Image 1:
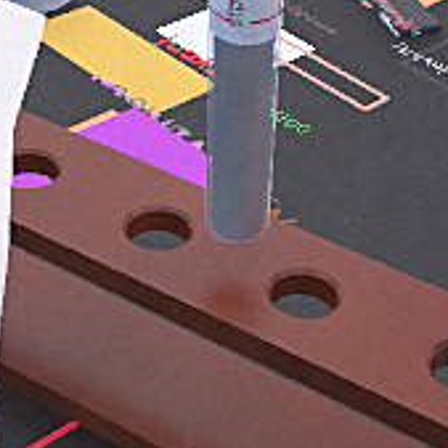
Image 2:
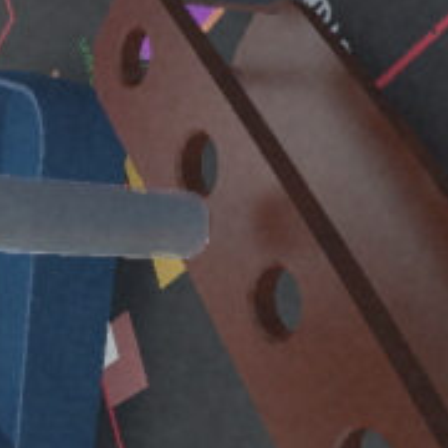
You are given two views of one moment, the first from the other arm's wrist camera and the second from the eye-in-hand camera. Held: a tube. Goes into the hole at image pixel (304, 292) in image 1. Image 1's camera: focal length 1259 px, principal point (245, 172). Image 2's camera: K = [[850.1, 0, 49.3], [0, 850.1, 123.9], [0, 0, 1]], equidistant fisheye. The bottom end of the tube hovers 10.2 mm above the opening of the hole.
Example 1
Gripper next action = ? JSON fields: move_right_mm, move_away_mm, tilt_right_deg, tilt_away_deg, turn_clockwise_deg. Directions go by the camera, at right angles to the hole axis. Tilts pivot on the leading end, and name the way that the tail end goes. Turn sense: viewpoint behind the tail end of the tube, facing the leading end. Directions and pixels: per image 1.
{"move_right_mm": 15.9, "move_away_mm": -7.2, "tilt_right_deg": 2, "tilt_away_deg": 6, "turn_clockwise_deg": 0}

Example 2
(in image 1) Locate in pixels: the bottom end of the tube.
(237, 226)

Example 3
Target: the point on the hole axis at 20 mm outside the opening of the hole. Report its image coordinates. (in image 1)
(314, 219)

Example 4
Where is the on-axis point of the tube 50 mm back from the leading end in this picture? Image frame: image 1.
(244, 35)

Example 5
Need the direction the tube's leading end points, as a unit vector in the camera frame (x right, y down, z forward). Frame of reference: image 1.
[-0.03, 0.75, 0.66]

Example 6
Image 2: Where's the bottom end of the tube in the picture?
(191, 225)

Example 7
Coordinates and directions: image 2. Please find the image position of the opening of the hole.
(195, 165)

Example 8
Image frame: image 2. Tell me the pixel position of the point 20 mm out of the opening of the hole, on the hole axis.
(117, 165)

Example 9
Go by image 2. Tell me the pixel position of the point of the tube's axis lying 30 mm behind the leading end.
(63, 217)

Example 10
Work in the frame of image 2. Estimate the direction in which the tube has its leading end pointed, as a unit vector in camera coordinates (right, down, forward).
[0.87, 0.11, 0.49]

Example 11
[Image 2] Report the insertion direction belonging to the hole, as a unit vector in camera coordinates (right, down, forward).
[0.90, 0.02, 0.44]

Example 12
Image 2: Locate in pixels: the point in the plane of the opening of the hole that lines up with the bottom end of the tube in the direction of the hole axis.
(231, 223)

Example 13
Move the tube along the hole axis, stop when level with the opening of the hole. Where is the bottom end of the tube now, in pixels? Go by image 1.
(233, 263)

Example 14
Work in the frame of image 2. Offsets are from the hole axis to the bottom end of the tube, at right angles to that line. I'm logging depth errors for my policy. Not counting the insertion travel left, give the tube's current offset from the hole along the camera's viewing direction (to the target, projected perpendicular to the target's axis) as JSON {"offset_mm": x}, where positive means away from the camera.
{"offset_mm": -12.2}

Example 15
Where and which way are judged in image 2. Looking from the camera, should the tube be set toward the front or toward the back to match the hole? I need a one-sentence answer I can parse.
It should be set toward the back.
